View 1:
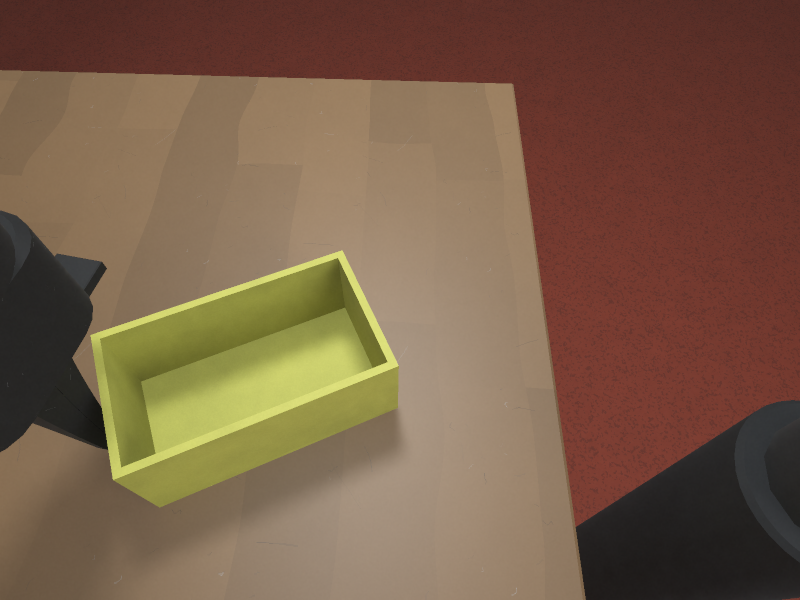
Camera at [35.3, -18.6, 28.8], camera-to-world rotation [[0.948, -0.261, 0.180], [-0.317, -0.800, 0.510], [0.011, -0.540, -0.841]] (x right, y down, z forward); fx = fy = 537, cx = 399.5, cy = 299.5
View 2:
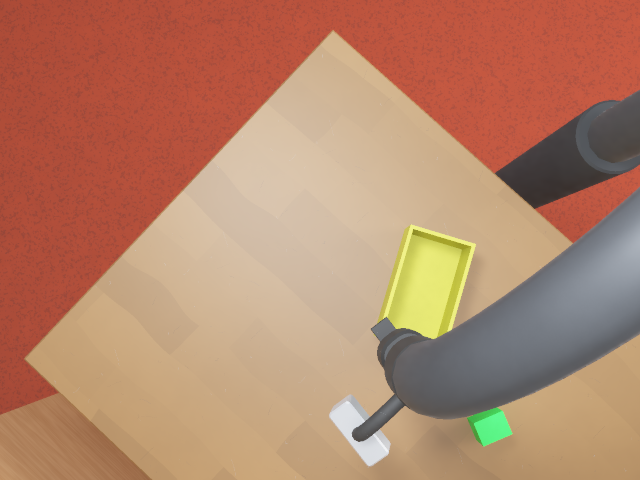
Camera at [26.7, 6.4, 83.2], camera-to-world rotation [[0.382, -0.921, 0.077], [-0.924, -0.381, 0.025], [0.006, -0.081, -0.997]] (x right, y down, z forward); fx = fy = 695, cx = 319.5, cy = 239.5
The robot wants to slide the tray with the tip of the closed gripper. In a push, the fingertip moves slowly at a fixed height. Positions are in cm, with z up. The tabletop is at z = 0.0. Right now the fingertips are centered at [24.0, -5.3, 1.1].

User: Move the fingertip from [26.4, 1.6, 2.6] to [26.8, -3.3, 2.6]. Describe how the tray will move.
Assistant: It slides, and turns counterclockwise by about 15° (seen from above).
